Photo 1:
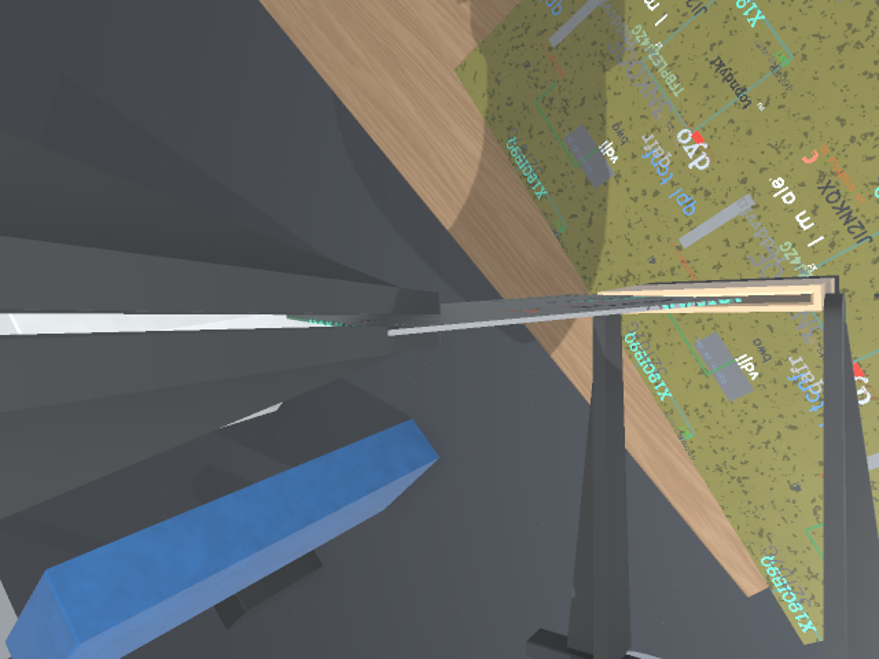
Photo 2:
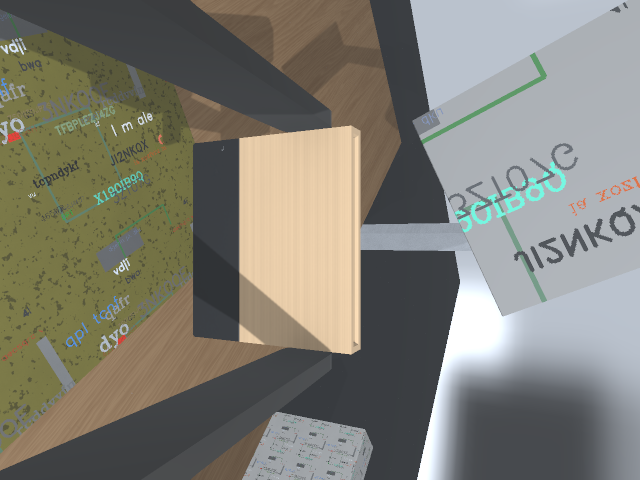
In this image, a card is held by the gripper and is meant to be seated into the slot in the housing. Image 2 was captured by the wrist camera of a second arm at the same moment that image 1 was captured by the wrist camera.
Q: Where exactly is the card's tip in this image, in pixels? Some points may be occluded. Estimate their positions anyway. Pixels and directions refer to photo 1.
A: (646, 297)
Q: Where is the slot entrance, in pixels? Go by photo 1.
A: (698, 300)
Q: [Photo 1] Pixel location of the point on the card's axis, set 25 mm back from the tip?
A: (572, 303)
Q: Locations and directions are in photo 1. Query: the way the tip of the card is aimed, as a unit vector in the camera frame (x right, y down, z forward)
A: [0.87, -0.08, 0.49]
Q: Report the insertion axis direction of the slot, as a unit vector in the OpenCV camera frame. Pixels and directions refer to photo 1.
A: [0.58, -0.11, 0.80]
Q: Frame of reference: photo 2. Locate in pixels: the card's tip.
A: (455, 214)
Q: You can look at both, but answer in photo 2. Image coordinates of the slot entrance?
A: (356, 239)
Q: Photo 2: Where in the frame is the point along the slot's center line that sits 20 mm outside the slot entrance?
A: (430, 239)
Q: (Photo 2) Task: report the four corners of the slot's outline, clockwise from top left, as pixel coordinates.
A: (354, 137), (357, 138), (357, 341), (354, 342)
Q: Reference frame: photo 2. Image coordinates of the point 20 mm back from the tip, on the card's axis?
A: (535, 178)
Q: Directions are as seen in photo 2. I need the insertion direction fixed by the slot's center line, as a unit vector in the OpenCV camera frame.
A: [-0.90, 0.00, 0.44]
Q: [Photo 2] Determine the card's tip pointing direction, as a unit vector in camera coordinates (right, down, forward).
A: [-0.83, 0.41, 0.38]
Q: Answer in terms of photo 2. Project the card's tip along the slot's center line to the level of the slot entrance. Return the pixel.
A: (360, 216)
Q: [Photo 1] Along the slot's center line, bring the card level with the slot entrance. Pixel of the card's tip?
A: (675, 290)
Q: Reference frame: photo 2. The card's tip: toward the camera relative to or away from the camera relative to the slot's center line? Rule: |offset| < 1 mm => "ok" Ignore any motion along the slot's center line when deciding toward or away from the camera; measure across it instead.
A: away
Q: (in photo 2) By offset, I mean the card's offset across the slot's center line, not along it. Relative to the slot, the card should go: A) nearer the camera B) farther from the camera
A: A
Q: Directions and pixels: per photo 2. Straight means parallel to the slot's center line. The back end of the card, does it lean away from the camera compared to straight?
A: Yes
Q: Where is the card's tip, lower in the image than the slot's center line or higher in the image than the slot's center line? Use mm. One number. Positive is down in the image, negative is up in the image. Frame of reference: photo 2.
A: -6.2
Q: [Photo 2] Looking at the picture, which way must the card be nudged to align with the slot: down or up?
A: Down
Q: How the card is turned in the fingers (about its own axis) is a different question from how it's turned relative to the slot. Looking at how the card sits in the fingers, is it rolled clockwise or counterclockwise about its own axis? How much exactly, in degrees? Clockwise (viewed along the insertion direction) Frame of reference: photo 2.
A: 3.1° clockwise
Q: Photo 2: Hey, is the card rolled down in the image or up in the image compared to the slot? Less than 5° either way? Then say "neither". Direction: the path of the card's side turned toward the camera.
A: neither
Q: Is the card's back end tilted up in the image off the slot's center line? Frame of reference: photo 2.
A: yes
